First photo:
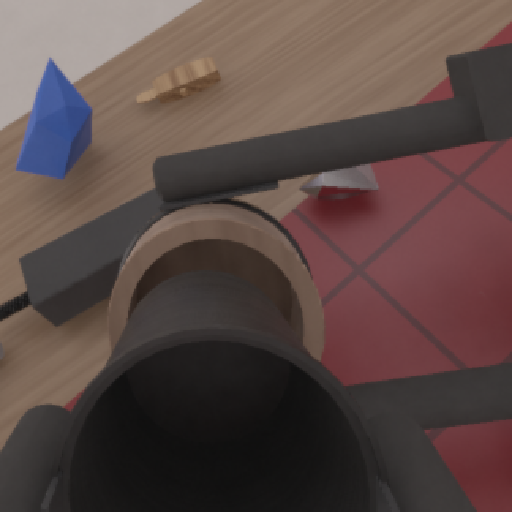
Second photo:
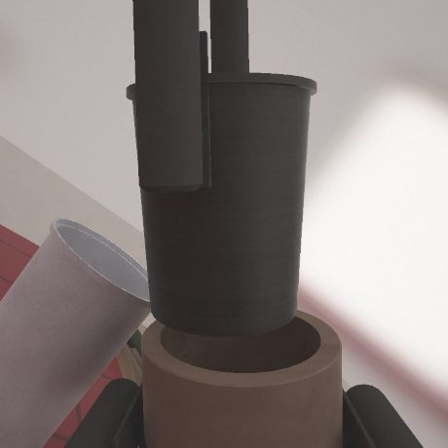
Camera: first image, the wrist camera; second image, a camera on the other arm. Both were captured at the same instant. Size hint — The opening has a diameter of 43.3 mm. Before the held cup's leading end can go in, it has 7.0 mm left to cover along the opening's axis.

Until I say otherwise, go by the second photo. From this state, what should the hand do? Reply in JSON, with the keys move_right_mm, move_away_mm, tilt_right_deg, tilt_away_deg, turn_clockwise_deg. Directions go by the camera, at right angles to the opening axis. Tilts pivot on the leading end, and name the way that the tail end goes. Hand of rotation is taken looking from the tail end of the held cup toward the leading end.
{"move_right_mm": 4.2, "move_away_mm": -2.9, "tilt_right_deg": -1, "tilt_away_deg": 2, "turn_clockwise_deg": 0}
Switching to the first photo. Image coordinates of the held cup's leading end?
[206, 357]
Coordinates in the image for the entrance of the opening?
[214, 327]
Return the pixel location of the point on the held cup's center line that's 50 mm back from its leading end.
[215, 467]
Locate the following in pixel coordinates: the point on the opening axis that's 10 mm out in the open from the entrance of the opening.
[214, 341]
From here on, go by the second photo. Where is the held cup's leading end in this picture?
[222, 304]
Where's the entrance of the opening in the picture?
[238, 333]
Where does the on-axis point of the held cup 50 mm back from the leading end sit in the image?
[220, 125]
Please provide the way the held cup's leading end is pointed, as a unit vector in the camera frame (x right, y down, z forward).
[0.02, 1.00, 0.09]
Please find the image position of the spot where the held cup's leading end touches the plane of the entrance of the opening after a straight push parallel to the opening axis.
[223, 328]
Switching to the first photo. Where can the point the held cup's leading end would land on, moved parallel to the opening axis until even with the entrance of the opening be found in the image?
[207, 346]
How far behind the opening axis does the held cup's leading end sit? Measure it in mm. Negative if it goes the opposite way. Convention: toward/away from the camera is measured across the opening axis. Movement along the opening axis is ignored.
4.8
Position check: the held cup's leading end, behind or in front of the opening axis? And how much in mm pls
behind, 4.8 mm
